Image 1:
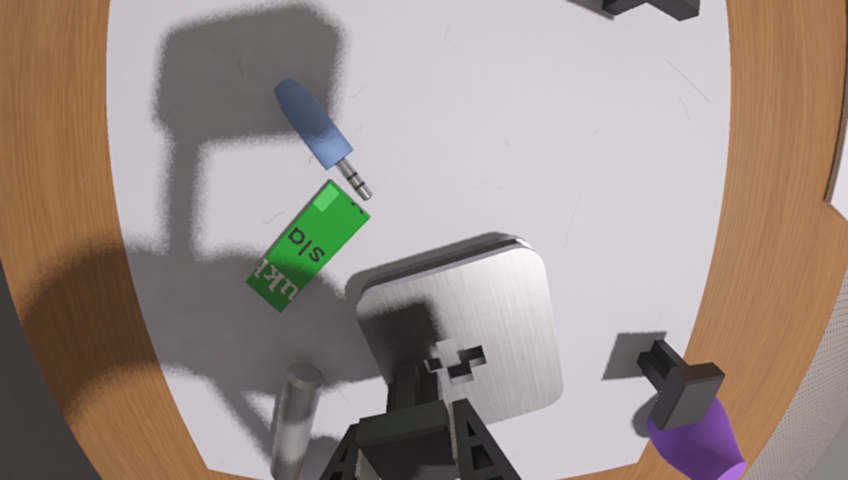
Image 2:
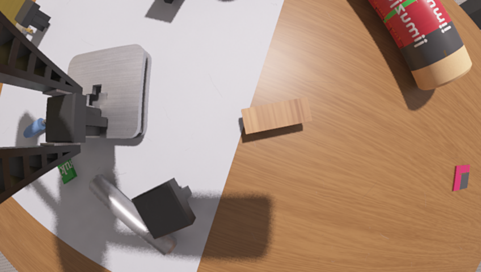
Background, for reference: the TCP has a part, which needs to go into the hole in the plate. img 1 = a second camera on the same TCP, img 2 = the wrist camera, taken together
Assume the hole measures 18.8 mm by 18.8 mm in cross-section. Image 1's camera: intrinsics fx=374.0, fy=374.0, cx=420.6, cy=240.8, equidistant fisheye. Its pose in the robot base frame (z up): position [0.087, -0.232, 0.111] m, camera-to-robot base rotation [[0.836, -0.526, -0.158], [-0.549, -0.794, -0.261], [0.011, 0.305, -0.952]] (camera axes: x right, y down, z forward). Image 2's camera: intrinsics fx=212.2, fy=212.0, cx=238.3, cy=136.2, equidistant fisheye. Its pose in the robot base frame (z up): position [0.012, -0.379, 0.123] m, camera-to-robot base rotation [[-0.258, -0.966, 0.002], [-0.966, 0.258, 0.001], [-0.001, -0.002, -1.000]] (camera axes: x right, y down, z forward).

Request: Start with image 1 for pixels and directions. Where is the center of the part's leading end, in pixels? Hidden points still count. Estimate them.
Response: (415, 383)
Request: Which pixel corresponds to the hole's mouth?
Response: (456, 362)
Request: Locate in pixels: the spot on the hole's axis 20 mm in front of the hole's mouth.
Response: (462, 404)
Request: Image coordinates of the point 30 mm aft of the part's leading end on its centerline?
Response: (414, 453)
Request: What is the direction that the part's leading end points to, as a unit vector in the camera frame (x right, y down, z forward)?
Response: [-0.01, -0.31, 0.95]
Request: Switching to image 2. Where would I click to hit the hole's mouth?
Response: (95, 99)
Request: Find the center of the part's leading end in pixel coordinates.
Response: (96, 122)
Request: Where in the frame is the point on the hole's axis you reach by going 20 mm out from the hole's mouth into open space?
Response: (75, 93)
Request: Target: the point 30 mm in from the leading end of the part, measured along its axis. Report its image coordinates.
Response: (62, 119)
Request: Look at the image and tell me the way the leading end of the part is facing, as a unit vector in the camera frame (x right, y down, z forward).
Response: [0.00, 0.00, 1.00]
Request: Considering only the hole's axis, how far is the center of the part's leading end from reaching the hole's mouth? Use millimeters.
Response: 1.5 mm
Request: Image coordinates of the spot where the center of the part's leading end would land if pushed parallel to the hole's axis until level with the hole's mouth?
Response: (98, 122)
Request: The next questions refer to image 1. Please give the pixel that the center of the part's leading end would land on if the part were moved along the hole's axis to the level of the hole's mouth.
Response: (415, 380)
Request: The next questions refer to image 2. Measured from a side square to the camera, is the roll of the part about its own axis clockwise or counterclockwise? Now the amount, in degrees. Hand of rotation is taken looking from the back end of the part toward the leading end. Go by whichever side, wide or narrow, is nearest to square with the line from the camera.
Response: counterclockwise, 6°
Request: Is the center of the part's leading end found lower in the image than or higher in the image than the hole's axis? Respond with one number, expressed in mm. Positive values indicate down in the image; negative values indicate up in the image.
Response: +14.0
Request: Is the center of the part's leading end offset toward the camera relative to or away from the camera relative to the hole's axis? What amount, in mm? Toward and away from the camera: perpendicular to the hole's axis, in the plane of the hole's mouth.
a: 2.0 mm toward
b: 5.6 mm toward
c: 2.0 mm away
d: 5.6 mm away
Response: b
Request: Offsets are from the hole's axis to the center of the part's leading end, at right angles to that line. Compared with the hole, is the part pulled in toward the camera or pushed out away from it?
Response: Pulled in
